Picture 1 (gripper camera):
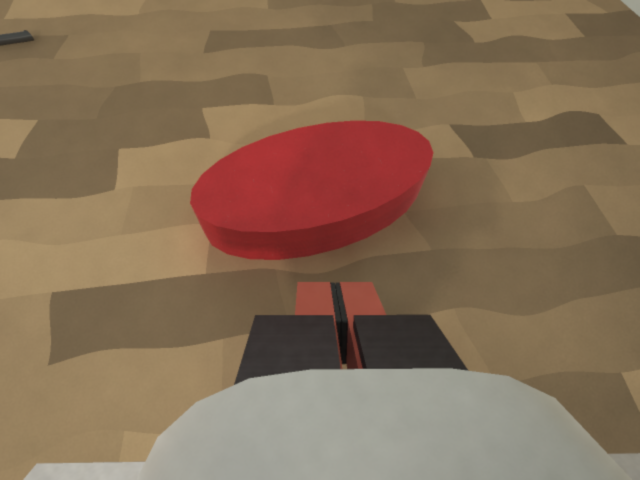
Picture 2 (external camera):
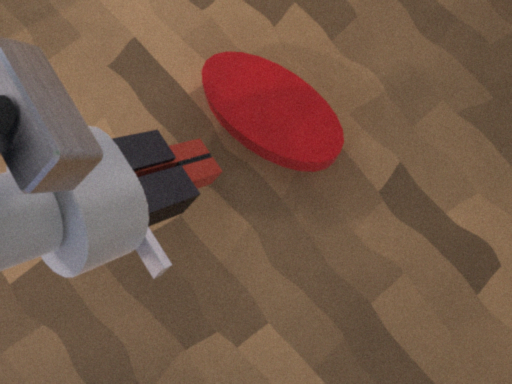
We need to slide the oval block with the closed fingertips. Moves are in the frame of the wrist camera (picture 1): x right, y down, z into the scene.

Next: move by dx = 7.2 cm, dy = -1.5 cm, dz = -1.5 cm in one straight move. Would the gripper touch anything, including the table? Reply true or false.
false
